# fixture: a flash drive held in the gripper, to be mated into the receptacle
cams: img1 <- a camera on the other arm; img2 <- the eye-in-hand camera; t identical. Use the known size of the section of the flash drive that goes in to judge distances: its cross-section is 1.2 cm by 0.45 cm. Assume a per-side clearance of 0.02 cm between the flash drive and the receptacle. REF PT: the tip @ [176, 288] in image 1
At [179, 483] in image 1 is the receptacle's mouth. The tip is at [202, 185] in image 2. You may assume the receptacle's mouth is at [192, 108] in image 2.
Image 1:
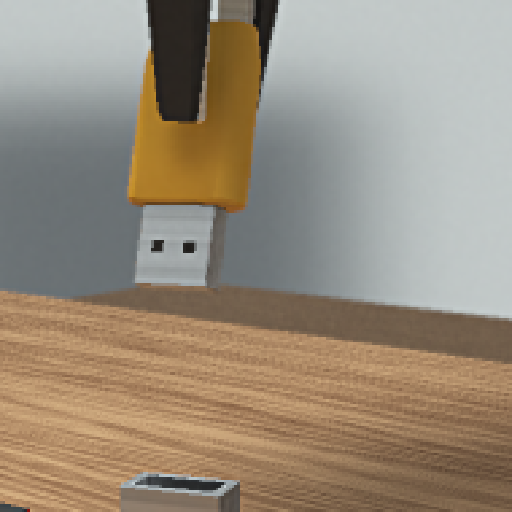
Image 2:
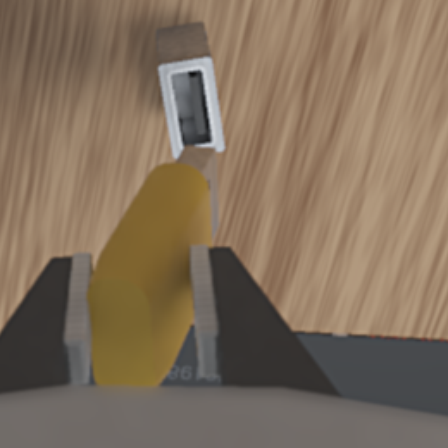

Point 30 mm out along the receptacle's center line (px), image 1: [176, 273]
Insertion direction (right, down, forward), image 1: [0.02, 1.00, -0.05]
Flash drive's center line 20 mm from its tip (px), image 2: [165, 256]
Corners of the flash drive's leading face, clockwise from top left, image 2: [183, 144], [216, 146], [219, 225], [188, 223]
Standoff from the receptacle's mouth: 27.8 mm
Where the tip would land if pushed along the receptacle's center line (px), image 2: [191, 109]
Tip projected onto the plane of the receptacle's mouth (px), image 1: [179, 483]
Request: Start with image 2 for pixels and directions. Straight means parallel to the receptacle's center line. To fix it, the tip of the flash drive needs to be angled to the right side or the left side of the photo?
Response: It needs to be angled to the left side.
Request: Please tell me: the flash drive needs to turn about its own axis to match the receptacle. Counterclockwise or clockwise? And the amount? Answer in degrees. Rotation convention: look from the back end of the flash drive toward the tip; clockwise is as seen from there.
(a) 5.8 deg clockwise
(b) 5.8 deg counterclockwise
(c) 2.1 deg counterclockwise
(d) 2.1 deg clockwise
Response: b
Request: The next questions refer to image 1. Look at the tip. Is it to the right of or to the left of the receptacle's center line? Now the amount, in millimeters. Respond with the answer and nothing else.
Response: Left, 0.1 mm
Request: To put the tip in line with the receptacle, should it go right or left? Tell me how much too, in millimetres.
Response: Right, 0.1 mm
